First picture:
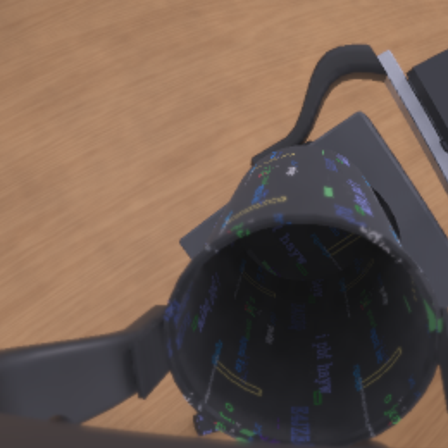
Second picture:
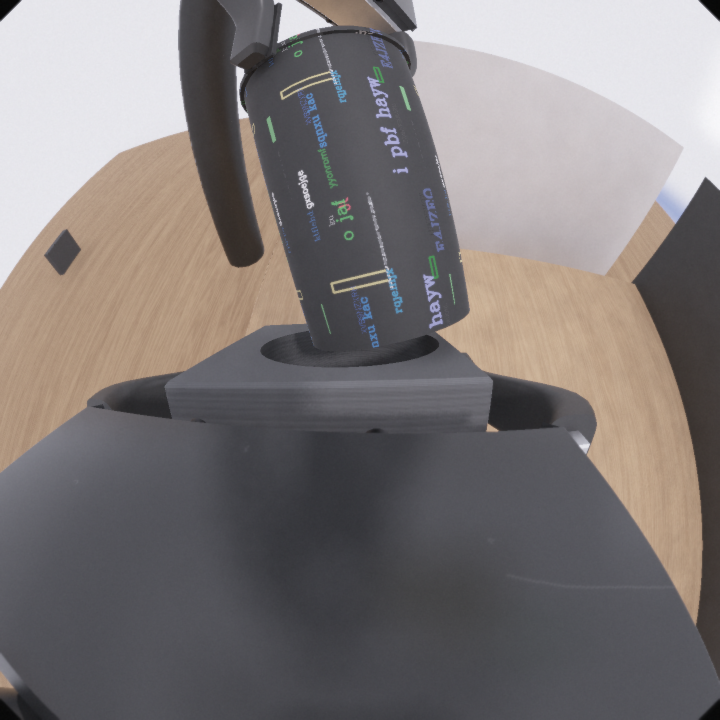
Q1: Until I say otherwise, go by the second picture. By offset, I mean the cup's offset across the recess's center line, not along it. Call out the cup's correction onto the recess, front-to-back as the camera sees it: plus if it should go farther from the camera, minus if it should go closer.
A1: +3 mm
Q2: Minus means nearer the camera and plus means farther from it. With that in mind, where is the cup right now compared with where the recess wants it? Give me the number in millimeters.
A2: -3 mm
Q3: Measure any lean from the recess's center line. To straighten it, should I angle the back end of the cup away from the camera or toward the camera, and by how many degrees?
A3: Away from the camera, 2.4 degrees
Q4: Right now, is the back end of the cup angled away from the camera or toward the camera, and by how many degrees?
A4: Toward the camera, 2.4 degrees
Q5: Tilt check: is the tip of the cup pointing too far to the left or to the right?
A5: right
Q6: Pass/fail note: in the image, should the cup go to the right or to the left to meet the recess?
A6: To the left
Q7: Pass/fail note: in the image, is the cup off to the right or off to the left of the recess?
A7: Off to the right
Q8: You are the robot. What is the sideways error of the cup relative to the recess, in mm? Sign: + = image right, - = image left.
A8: +14 mm
